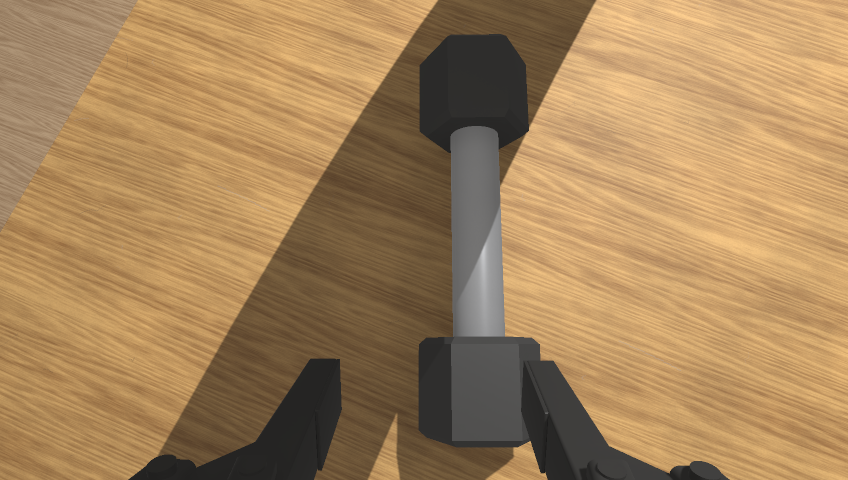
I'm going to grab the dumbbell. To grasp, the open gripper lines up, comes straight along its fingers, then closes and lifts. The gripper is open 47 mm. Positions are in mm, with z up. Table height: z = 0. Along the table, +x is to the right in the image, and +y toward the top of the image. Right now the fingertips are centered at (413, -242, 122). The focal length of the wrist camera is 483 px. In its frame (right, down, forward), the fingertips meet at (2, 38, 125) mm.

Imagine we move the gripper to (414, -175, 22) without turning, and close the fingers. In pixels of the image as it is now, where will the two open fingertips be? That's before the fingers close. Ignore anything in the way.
(383, 226) and (479, 227)

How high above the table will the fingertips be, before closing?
22 mm

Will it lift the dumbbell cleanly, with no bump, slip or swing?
No.

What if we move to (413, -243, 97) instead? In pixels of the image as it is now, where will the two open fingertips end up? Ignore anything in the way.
(355, 380) and (507, 381)

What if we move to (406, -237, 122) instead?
(312, 362) and (491, 363)

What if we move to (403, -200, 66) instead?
(343, 260) and (462, 261)

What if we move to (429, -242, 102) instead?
(403, 379) and (561, 380)
